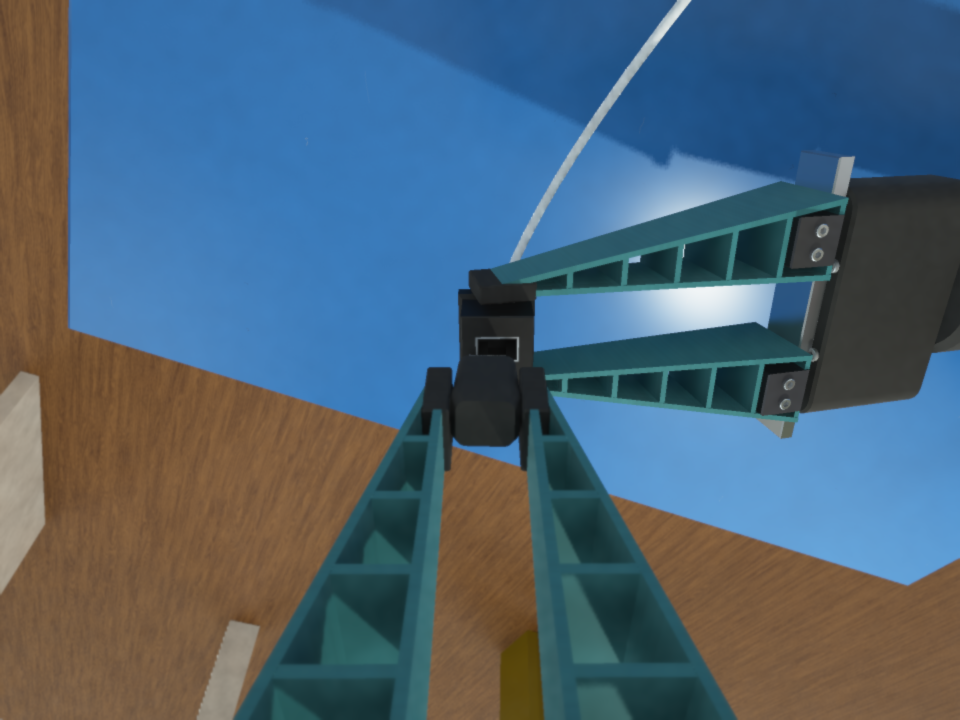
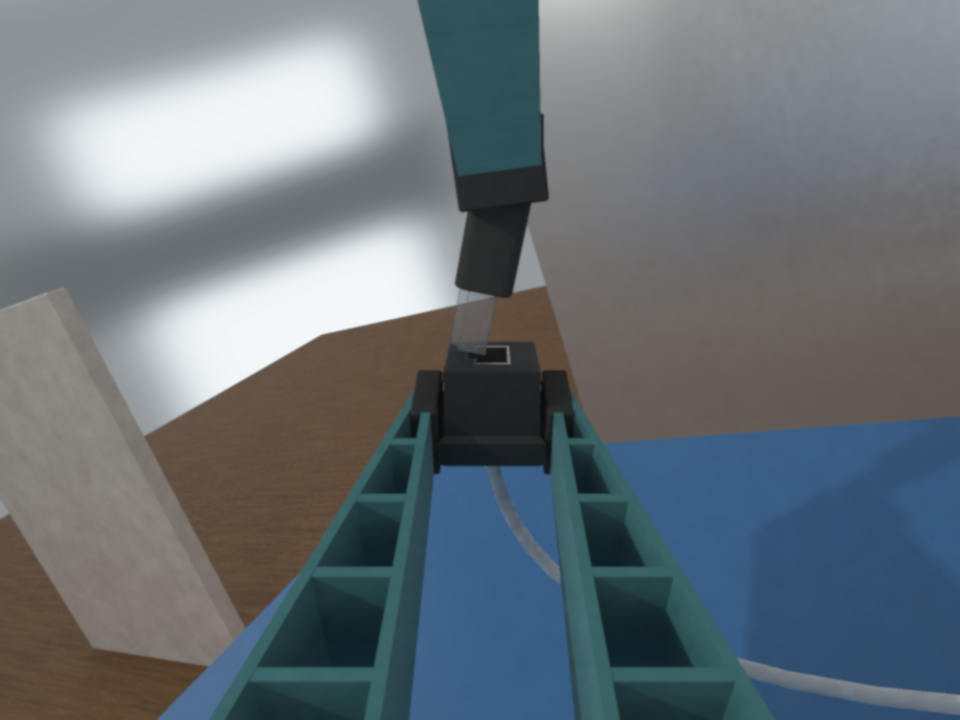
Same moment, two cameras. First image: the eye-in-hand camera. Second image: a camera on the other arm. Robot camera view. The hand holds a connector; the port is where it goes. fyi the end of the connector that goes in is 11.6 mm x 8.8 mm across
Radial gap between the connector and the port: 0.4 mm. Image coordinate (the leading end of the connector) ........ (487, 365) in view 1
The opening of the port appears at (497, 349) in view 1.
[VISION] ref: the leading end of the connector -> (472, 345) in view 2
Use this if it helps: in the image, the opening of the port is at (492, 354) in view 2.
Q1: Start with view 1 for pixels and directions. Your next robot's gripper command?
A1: Tilt the connector's back end 11° away from the viewer, pivoting on its tip. Shift the connector 3.2 mm to the right and 4.8 mm toward the viewer. Then push it straight in.
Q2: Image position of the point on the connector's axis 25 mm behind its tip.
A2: (486, 387)
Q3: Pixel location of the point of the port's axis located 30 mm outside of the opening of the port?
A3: (498, 394)
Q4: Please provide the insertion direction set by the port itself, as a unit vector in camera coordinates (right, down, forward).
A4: [0.00, -0.41, 0.91]
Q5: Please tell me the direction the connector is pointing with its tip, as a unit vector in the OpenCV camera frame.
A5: [0.00, -0.23, 0.97]
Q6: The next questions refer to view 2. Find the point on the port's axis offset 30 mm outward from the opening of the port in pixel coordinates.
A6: (492, 228)
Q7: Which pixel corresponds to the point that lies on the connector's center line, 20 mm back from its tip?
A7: (487, 266)
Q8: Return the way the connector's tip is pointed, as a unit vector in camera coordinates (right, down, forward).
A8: [-0.19, 0.93, 0.31]
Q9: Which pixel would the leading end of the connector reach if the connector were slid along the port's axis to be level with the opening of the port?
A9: (472, 350)
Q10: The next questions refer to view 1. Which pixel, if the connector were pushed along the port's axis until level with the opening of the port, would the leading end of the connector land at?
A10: (487, 363)
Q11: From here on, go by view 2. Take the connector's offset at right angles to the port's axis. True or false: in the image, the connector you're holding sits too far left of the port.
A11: True
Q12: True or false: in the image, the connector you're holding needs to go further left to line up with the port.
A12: False
